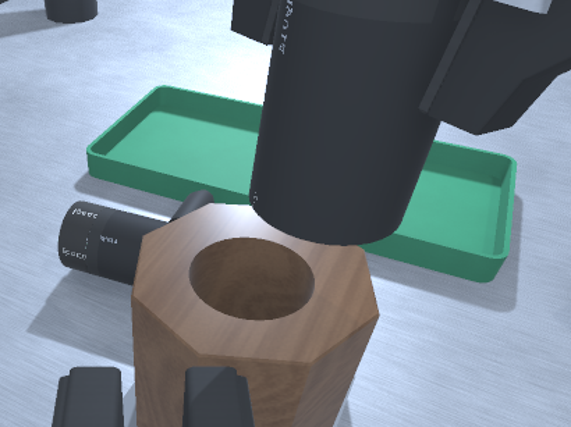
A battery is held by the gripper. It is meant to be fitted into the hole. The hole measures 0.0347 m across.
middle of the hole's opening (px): (251, 275)
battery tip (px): (323, 203)
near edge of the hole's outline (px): (240, 318)
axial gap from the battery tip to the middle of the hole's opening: 0.0317 m
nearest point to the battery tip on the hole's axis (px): (268, 173)
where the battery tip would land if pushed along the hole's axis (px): (296, 306)

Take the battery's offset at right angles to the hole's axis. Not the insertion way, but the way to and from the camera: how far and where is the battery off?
8.8 mm too close to the camera

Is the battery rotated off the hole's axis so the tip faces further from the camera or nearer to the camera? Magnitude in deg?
3.2 deg nearer

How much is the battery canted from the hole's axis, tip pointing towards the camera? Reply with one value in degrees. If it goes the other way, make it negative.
3.2

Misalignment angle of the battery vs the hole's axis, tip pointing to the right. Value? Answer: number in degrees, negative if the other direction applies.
-0.6

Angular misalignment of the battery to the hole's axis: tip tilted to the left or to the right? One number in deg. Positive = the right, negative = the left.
-0.6
